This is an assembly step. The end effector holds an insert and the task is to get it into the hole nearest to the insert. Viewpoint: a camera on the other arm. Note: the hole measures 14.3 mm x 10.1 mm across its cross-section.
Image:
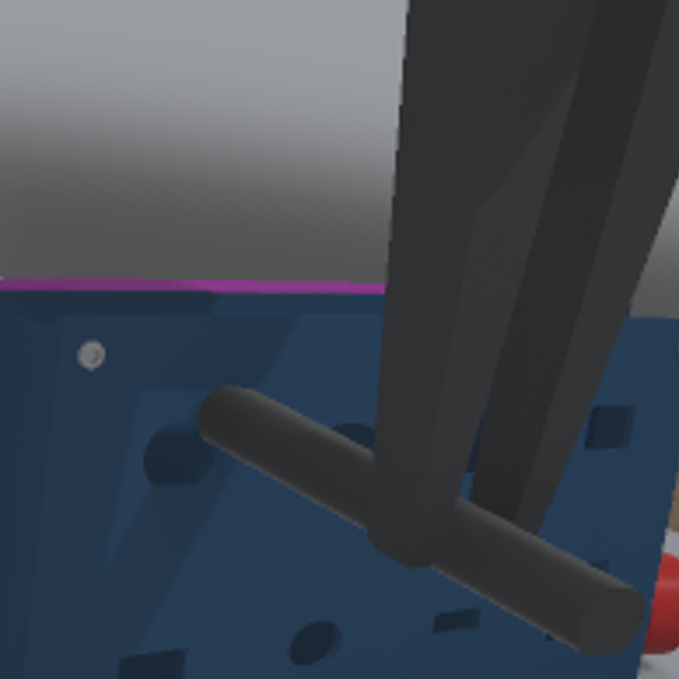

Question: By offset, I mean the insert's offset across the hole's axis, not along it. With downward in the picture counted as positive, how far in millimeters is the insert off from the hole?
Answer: -9 mm
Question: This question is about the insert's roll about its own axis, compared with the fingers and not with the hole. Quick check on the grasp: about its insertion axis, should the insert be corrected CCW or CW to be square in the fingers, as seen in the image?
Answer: CCW
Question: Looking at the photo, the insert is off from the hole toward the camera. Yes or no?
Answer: No
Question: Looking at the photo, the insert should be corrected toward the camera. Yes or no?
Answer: Yes
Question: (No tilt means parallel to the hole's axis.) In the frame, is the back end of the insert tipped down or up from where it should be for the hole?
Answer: down
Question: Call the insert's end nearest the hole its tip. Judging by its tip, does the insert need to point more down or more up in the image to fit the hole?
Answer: down
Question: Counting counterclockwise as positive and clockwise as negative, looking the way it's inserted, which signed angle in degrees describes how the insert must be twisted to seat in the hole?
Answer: 8°
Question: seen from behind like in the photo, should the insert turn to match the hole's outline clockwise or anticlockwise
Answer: anticlockwise
